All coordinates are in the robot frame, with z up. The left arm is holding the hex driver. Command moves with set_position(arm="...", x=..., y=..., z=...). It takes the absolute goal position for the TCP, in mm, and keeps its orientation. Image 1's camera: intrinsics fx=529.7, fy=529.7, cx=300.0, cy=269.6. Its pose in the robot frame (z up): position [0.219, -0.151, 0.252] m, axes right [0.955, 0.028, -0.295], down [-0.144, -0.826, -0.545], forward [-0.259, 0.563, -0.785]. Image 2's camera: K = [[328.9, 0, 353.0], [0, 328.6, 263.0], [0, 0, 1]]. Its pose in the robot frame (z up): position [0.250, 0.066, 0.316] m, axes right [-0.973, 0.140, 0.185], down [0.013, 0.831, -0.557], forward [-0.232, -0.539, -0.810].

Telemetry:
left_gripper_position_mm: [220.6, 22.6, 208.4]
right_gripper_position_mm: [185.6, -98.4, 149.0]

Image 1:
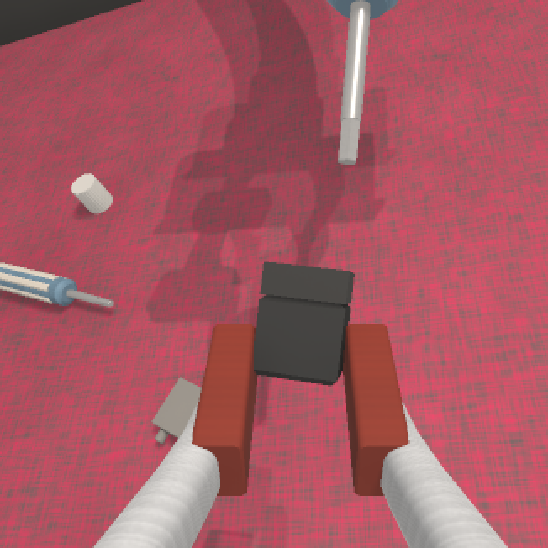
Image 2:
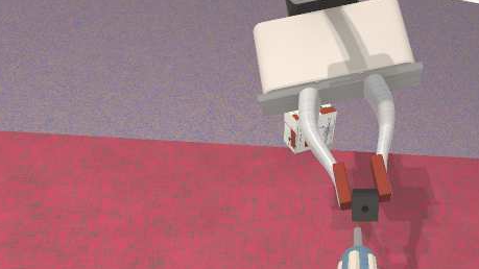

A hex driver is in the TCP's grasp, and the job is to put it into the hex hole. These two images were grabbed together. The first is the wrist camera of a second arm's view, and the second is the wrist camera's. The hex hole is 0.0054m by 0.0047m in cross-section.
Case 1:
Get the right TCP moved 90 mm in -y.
set_position(arm="right", x=185.6, y=-188.4, z=149.0)
